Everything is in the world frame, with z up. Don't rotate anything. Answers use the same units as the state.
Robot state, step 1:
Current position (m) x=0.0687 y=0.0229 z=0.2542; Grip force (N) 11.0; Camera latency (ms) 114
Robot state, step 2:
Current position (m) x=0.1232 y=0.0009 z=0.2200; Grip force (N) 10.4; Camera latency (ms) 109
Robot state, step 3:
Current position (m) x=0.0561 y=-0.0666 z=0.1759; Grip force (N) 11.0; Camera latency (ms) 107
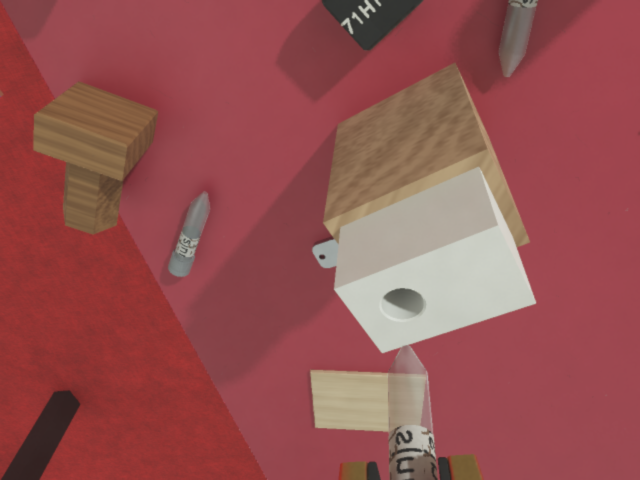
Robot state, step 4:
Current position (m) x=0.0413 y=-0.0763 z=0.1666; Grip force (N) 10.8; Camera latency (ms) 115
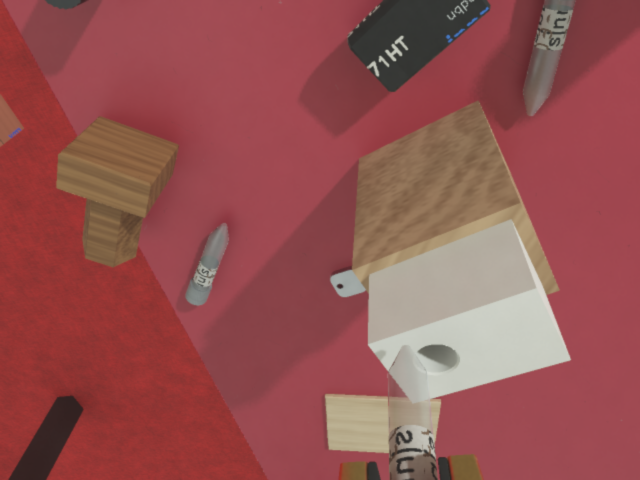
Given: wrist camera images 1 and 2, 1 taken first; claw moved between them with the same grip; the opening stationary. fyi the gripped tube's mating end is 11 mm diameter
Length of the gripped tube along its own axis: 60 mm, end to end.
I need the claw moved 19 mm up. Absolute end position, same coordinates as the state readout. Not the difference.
x=0.0413 y=-0.0763 z=0.1856
